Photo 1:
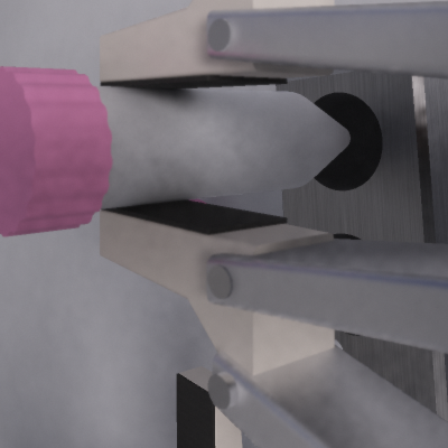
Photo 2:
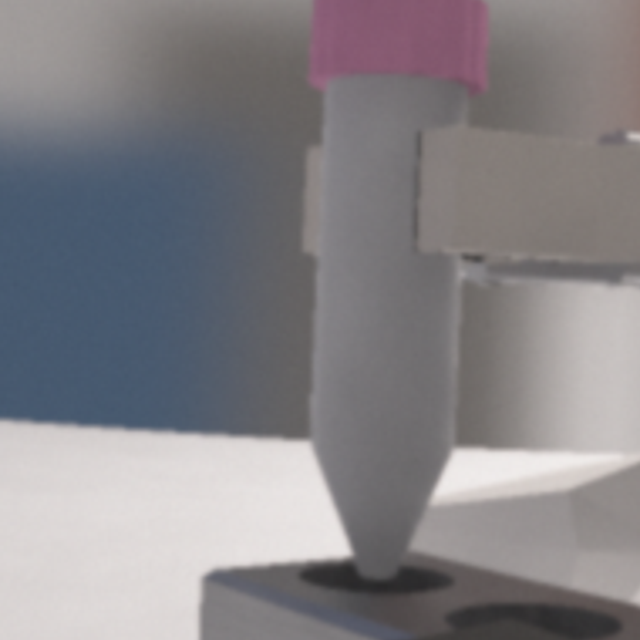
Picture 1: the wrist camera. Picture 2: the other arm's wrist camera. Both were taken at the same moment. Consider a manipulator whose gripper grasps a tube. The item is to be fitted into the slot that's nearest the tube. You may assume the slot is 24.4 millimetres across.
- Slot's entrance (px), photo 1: (338, 141)
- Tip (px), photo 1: (340, 137)
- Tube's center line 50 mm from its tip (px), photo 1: (184, 143)
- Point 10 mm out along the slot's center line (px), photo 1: (311, 142)
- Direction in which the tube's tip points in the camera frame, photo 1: [0.82, 0.00, 0.58]
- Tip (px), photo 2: (377, 575)
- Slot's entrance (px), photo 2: (376, 577)
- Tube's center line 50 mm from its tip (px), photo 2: (390, 254)
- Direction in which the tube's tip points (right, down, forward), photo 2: [-0.04, 1.00, -0.05]
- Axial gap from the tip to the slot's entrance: 0 mm
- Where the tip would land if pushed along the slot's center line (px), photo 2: (377, 576)
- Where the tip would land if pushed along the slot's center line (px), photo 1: (341, 137)
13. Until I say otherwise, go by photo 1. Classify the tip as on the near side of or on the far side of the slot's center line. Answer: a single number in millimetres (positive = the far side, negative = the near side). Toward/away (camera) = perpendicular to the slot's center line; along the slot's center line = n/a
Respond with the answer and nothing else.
-1
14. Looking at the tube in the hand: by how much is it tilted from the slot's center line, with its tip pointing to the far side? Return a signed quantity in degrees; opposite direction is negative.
0
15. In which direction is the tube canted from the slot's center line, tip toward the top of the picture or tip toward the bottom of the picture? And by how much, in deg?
0°
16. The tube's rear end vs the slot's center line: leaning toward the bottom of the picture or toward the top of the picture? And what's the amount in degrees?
0°
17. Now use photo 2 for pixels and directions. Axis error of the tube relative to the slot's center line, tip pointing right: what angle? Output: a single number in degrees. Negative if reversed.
0
